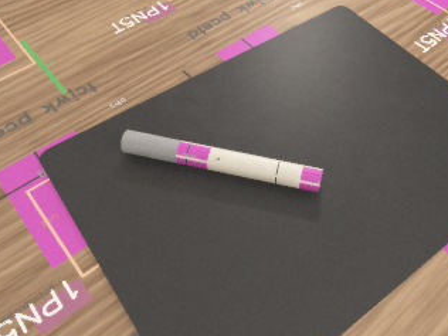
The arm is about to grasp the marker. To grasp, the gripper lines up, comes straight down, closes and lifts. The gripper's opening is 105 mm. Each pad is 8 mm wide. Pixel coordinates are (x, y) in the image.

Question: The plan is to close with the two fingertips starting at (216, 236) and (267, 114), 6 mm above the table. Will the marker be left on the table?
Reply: No
